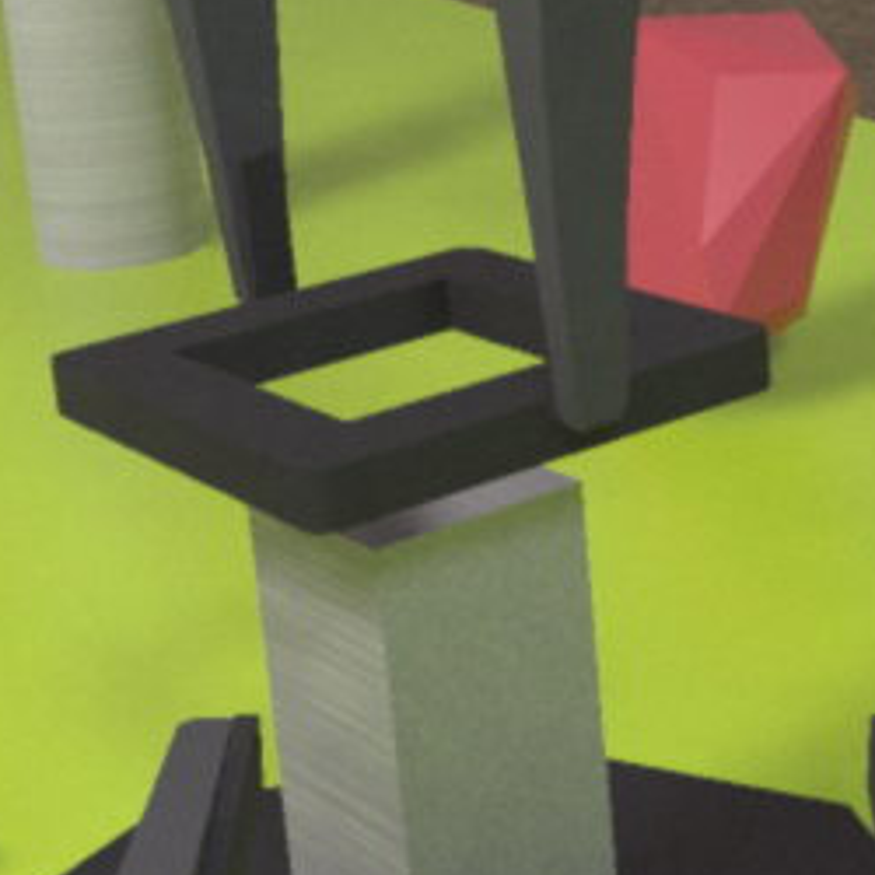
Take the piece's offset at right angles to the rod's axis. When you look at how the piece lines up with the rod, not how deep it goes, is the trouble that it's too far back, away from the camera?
No
